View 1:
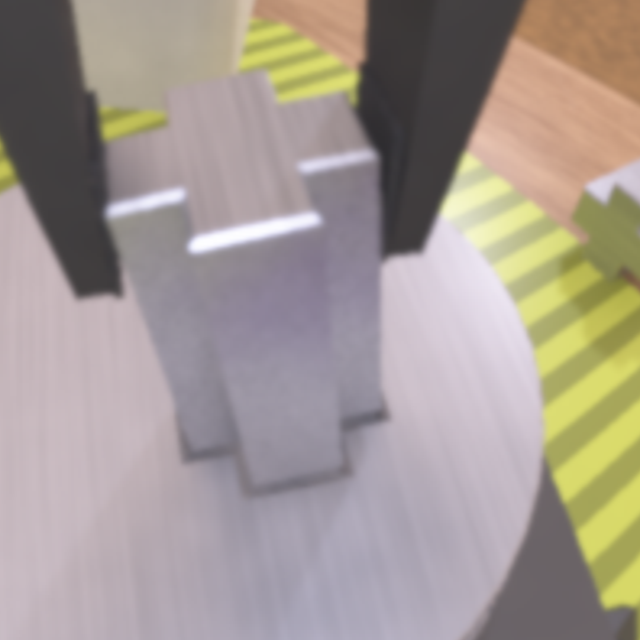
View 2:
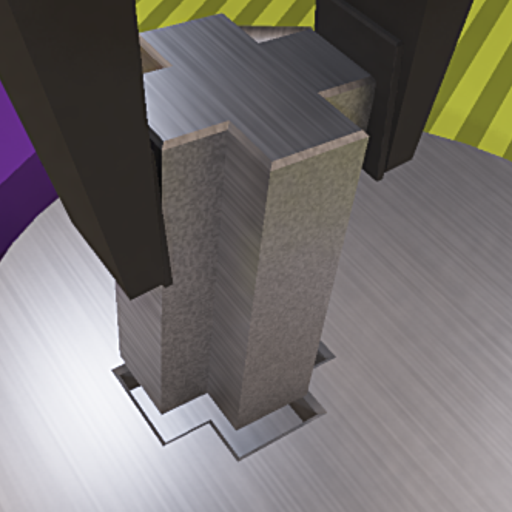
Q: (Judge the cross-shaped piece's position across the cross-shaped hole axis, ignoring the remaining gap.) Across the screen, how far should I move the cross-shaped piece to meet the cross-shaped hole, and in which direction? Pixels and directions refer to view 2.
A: 0.9 mm to the right

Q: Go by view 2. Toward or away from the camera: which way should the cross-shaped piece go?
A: Toward the camera

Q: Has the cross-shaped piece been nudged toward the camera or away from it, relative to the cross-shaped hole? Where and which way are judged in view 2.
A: Away from it

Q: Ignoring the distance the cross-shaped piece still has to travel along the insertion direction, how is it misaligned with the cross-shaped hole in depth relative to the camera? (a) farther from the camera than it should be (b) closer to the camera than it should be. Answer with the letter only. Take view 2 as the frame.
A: a
